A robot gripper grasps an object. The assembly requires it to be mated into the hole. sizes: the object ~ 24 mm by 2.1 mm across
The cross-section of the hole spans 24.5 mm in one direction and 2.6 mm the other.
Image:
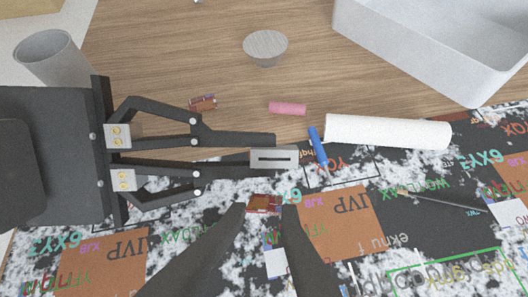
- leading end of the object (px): (267, 195)
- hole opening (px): (274, 159)
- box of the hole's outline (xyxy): [258, 157, 290, 161]
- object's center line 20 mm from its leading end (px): (265, 205)
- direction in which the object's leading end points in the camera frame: [0.05, -0.25, 0.97]
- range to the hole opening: 19.4 cm
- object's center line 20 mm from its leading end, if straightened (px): (267, 205)
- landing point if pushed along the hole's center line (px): (267, 194)

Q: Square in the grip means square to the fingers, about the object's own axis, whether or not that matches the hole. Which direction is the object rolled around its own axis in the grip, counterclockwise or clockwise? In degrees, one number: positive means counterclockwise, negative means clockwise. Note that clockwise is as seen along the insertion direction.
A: -3

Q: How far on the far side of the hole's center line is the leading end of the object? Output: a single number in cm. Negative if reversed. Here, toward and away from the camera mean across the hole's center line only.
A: 2.85

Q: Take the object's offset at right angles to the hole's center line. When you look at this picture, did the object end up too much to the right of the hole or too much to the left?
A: left

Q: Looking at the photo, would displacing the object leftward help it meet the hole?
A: No

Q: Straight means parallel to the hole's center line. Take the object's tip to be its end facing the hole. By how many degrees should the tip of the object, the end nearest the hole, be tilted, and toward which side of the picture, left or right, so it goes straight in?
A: 4° to the left

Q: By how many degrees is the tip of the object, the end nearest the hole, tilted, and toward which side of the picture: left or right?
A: 4° to the right
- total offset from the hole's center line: 2.90 cm
